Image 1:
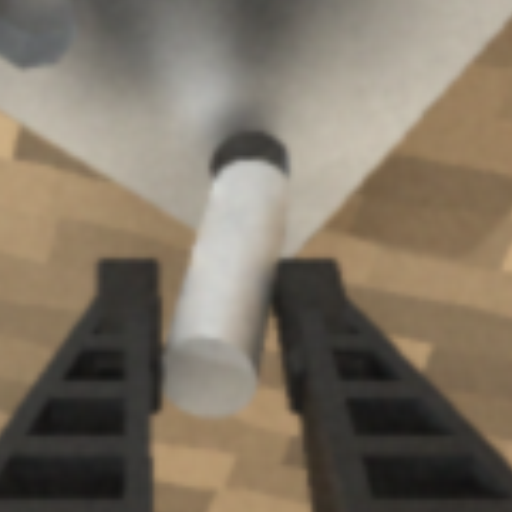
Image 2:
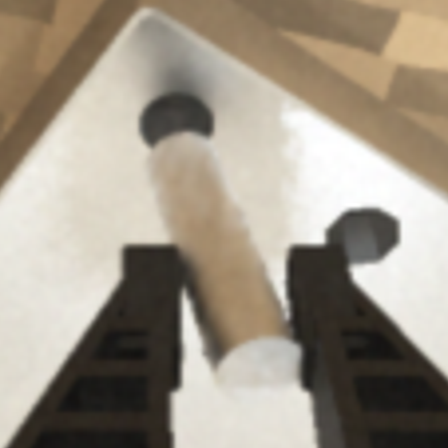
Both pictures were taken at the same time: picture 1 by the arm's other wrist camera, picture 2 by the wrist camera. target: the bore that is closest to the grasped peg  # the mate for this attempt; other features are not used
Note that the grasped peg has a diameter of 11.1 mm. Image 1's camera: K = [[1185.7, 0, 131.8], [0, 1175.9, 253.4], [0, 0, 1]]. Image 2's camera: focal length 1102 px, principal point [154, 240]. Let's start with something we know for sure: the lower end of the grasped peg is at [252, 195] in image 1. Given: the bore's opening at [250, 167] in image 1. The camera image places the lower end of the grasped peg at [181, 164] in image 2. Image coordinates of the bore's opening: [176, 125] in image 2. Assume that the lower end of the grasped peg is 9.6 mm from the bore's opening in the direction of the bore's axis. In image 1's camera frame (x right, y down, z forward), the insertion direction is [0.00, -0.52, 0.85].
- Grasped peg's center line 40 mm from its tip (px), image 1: [211, 361]
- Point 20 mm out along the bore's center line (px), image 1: [263, 235]
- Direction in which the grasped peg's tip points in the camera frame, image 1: [0.20, -0.51, 0.83]
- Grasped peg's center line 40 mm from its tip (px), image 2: [252, 352]
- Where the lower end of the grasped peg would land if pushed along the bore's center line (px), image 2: [180, 128]
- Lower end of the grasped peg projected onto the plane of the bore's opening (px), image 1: [246, 164]
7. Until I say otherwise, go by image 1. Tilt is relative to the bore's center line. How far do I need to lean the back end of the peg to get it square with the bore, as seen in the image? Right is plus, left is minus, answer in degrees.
11.3°
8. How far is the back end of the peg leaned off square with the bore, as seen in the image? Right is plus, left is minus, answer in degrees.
-11.3°
